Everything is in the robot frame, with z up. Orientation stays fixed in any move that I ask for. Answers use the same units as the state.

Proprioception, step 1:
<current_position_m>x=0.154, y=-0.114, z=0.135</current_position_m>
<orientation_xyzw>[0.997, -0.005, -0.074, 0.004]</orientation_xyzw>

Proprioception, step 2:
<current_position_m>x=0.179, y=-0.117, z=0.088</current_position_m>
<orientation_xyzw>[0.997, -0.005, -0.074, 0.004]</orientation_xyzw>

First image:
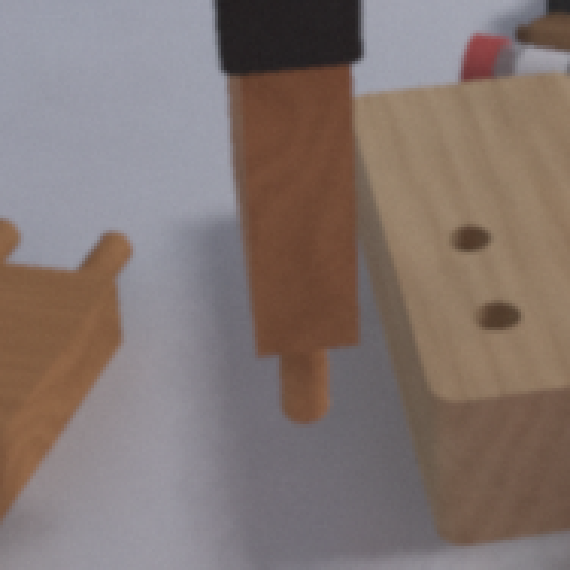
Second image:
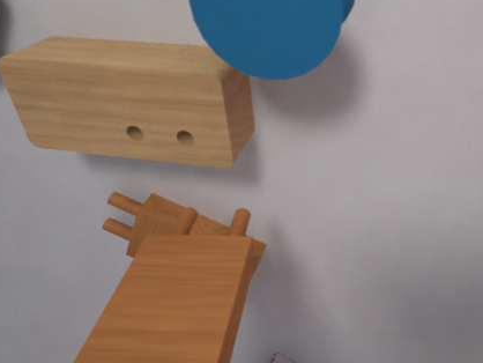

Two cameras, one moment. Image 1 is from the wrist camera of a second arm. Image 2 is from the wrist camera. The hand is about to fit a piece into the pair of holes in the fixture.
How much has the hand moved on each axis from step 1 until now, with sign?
x=0.025, y=-0.003, z=-0.047
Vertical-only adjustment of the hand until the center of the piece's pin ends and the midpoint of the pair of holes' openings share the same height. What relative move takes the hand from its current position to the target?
x=0.000, y=0.000, z=-0.006
